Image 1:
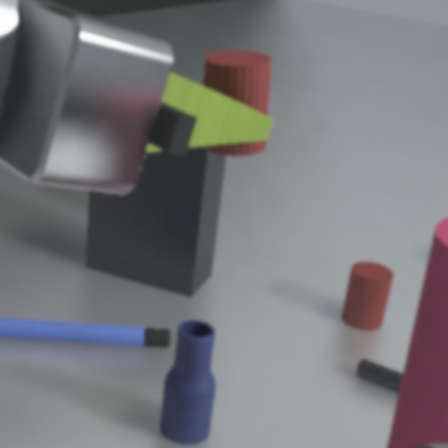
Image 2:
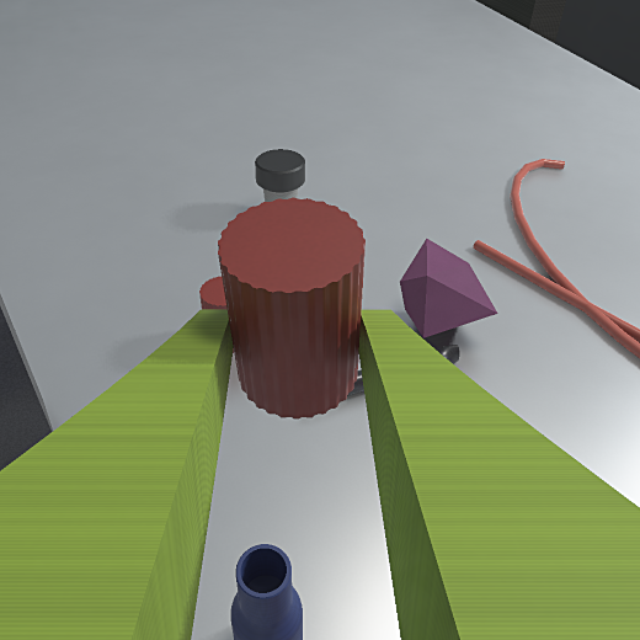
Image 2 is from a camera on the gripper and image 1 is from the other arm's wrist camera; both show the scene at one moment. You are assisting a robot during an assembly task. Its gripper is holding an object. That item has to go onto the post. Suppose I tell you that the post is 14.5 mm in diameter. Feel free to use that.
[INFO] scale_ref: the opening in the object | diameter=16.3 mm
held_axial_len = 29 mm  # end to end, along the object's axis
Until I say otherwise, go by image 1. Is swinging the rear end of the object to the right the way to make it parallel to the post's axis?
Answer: yes
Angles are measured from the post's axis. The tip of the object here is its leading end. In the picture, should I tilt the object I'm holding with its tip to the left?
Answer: Yes
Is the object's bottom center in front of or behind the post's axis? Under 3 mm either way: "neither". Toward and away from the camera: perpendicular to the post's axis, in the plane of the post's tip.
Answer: in front
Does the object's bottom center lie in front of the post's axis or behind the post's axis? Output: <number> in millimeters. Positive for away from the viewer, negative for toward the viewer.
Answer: -6.8
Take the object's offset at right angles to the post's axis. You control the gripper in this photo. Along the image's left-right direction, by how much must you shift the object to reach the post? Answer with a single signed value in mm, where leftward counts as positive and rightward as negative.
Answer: +5.4 mm
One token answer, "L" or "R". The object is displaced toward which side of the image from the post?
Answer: R
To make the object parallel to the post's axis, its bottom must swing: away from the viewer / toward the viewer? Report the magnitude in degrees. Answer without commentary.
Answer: 1.8° toward
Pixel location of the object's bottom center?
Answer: (234, 145)
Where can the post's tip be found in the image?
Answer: (196, 329)
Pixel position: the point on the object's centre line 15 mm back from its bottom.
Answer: (236, 101)
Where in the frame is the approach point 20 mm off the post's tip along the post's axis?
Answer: (202, 282)
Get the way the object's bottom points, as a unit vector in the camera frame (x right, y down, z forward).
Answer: [0.01, 0.89, 0.45]
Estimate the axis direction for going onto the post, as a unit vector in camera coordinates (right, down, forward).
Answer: [-0.08, 0.90, 0.43]
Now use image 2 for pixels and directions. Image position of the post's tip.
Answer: (263, 570)
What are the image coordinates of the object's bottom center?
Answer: (297, 368)
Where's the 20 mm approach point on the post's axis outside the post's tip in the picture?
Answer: (260, 529)
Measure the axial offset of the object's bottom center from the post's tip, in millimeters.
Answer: 75.7
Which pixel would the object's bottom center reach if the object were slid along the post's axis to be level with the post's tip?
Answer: (297, 572)
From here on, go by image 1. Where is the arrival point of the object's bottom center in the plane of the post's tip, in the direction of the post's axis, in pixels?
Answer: (209, 340)
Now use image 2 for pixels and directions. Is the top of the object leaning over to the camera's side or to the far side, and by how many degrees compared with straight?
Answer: To the camera's side, 4.7 degrees.
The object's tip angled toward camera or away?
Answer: away
